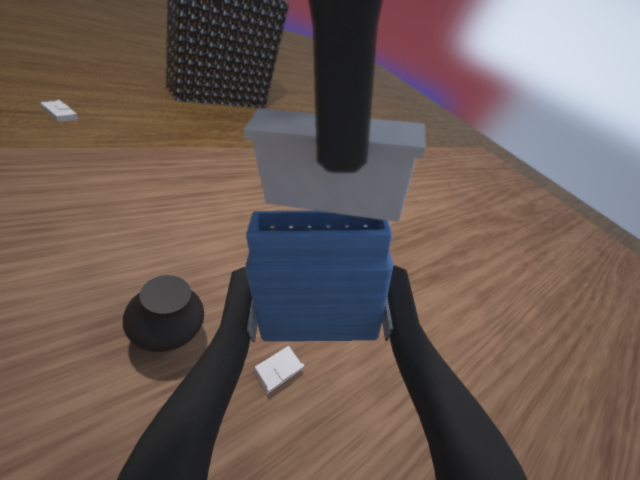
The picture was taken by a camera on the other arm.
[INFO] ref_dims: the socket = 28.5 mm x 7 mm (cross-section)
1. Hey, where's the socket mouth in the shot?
(318, 221)
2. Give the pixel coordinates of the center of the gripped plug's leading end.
(332, 202)
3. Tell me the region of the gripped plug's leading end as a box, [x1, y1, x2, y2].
[264, 184, 401, 223]
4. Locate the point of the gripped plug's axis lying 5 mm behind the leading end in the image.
(333, 184)
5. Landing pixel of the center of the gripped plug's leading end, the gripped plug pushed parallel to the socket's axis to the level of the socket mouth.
(332, 220)
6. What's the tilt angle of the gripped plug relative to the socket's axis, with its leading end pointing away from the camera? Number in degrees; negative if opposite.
11.5
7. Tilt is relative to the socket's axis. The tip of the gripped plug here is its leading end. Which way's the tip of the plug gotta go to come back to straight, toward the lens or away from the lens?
Toward
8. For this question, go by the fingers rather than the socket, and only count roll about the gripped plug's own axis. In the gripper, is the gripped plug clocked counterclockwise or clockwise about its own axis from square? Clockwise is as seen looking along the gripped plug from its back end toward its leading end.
Clockwise
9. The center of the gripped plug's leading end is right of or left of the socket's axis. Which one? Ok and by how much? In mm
3.0 mm right
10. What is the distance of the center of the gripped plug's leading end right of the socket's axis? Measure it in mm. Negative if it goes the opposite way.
3.0
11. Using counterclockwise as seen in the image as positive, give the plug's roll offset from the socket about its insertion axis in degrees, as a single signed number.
-12.7
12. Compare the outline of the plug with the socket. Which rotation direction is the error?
Clockwise
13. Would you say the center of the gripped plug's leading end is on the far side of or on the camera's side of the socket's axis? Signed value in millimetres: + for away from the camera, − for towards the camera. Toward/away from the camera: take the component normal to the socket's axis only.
0.1
